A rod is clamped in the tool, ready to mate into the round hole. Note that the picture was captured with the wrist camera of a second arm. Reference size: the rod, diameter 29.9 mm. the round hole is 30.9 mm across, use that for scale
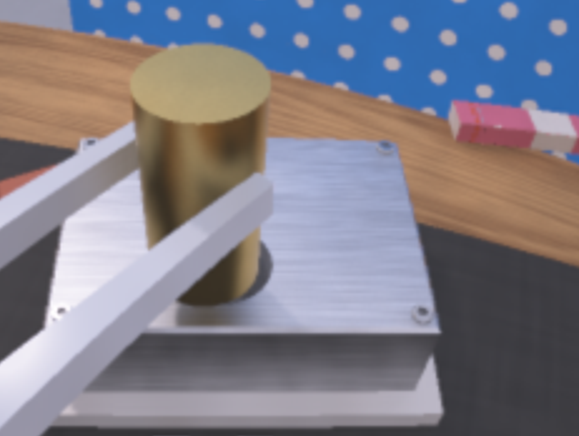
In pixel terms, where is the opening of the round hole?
(221, 263)

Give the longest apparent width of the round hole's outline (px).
102 px

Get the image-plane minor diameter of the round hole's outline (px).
78 px

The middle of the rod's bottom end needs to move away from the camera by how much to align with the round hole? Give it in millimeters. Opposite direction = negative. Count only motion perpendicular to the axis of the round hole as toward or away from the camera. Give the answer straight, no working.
11.2

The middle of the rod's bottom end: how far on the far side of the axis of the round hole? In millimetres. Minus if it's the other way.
-11.2

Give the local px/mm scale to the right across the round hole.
3.3

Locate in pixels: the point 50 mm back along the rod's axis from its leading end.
(201, 120)

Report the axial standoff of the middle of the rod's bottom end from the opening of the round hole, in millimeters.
13.3 mm

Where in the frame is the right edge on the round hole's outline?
(272, 263)

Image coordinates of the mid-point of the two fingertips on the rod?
(212, 157)

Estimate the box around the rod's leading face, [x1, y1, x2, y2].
[149, 224, 257, 306]

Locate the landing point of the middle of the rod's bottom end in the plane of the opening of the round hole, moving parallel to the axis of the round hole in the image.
(204, 293)
